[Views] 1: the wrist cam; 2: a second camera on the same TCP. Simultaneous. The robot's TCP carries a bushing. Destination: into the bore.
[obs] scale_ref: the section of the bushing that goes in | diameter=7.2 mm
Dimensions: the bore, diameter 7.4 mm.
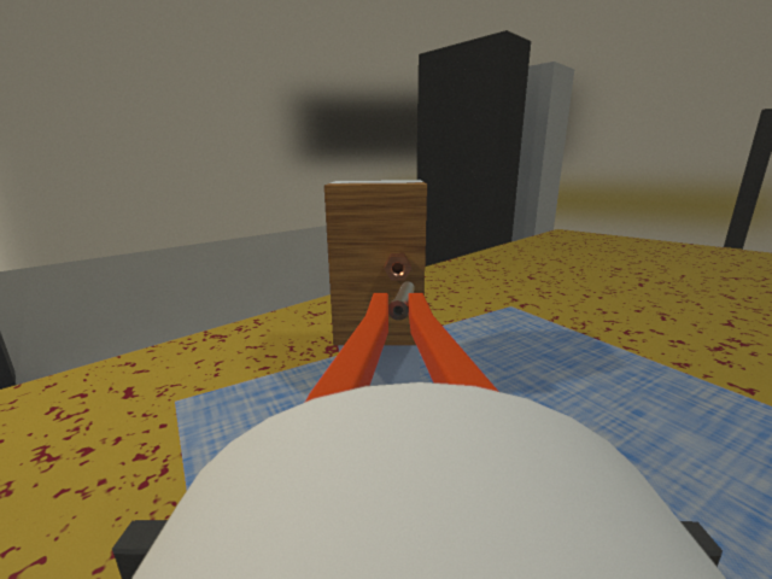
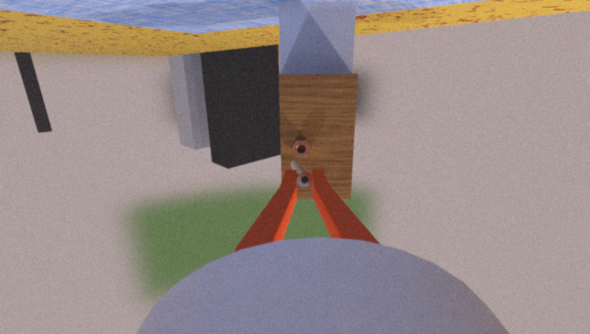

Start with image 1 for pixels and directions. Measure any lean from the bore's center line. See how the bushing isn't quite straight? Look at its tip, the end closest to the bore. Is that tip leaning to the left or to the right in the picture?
Right
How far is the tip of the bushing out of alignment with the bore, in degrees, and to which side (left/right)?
11 degrees, right
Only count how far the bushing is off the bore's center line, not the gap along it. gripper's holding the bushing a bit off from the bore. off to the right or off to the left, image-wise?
to the right
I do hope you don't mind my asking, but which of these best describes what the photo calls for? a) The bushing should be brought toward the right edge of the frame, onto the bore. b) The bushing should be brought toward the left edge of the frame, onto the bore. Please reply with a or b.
b
